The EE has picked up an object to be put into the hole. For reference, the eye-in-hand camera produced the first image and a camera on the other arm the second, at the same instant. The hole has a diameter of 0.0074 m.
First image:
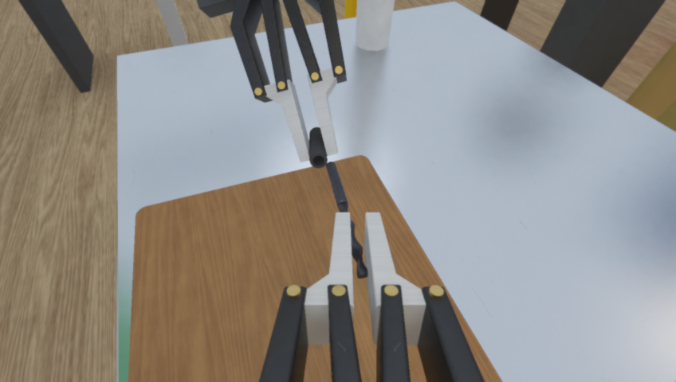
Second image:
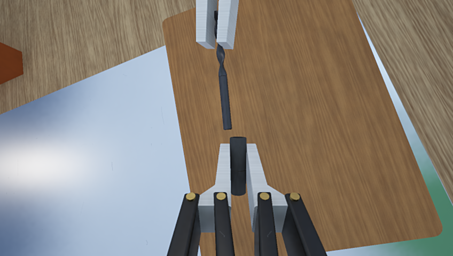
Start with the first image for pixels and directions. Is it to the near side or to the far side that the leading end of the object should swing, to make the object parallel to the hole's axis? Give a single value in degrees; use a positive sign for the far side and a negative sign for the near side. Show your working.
Leading end at [330, 164]
50 mm back along its center line: [347, 221]
If it were straight, that would be at [336, 215]
The difference has a component of 6.7 px to the far side
At about 1.52 px/mm, that's 6.7 / 1.52 = 4.4 mm
Its back end leans asin(4.4 / 50) = 5° that way, so its leading end points to the near side
So: 5

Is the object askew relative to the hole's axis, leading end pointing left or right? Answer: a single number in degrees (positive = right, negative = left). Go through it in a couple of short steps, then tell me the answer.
Leading end at [330, 164]
50 mm back along its center line: [347, 221]
If it were straight, that would be at [336, 215]
The difference has a component of 11.0 px right
At about 1.98 px/mm, that's 11.0 / 1.98 = 5.6 mm
Its back end leans asin(5.6 / 50) = 6° that way, so its leading end points left
So: -6

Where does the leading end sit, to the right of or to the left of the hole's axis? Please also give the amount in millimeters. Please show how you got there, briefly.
Leading end at [330, 164], hole at [318, 160]
Gap along the axis ≈ 5.1 mm
Pushed straight in, it lands at [330, 160]
Its miss has a component of 11.6 px right
Scale that way ≈ 1.57 px/mm
Offset = 11.6 / 1.57 = 7.4 mm
So: 7.4 mm right
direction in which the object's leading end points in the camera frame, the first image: [-0.19, -0.64, 0.75]
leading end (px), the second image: [227, 129]
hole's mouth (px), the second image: [238, 137]
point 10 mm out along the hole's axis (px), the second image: [238, 123]
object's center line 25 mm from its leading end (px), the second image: [224, 94]
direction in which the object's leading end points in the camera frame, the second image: [0.09, 1.00, -0.02]
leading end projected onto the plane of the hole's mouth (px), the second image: [227, 137]

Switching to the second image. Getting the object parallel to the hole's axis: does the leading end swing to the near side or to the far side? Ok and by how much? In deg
6 degrees to the far side

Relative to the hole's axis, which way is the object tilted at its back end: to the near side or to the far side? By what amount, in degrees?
6 degrees to the far side

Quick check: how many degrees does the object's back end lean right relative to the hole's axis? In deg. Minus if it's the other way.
-6

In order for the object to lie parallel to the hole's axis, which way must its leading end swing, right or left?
left
